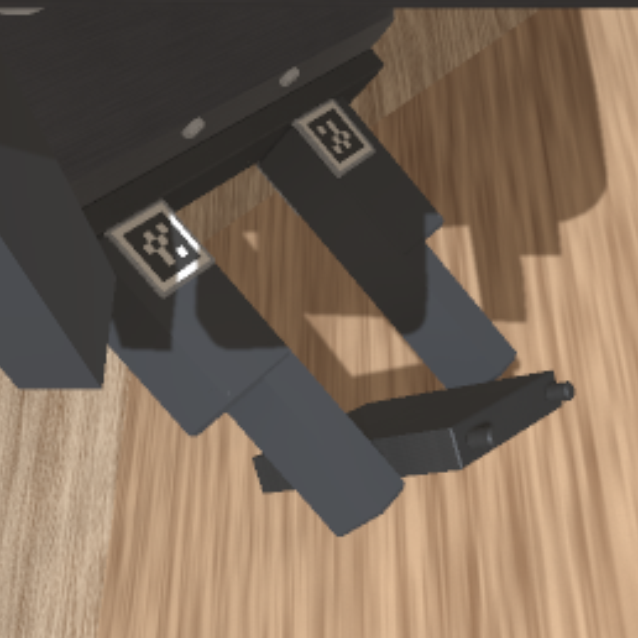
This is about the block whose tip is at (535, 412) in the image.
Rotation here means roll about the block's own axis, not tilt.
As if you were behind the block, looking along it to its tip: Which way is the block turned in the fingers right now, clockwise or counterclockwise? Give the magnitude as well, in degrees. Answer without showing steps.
counterclockwise, 15 degrees
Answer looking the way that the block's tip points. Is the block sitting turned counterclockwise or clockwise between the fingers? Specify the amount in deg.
counterclockwise, 15 degrees
